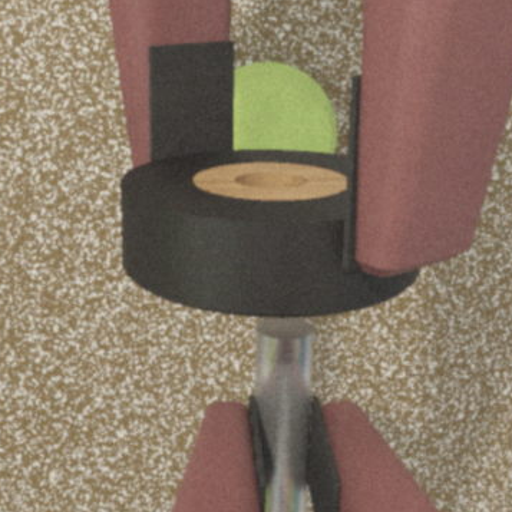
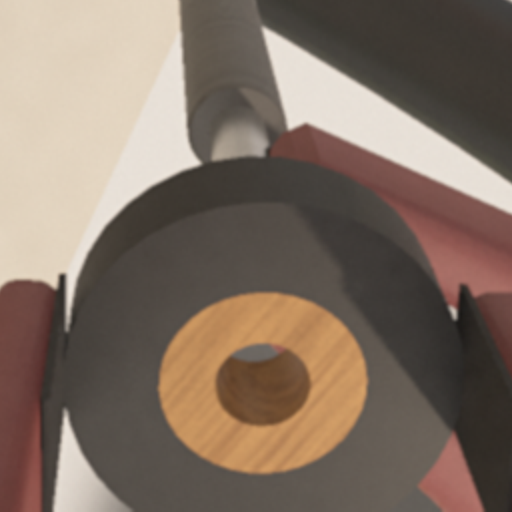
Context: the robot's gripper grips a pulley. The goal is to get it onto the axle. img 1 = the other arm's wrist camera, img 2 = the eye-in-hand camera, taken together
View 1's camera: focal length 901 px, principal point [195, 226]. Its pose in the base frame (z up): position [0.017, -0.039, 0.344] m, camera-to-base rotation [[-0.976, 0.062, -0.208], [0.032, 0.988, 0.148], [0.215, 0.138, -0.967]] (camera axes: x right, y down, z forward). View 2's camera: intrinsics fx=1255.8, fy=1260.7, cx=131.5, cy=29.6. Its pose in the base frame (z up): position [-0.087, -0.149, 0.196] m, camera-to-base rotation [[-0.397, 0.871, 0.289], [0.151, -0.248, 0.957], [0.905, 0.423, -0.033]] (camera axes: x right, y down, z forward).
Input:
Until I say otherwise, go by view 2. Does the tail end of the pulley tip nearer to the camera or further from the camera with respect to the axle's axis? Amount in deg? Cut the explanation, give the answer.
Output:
0°
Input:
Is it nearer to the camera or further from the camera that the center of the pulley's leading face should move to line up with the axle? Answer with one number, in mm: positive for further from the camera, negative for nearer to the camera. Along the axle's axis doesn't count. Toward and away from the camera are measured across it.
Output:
-2
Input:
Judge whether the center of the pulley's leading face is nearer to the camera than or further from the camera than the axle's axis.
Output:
Further
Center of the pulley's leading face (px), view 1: [268, 263]
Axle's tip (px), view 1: [284, 327]
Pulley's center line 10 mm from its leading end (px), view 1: [270, 198]
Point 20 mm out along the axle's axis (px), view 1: [288, 199]
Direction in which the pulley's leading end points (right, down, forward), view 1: [0.00, 0.96, 0.29]
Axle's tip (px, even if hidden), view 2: [258, 262]
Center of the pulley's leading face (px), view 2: [253, 322]
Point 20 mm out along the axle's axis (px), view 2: [272, 350]
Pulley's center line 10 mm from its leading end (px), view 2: [260, 371]
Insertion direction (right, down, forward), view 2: [0.02, -0.31, 0.95]
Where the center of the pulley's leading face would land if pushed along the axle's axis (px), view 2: [247, 279]
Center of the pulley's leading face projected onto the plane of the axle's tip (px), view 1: [267, 328]
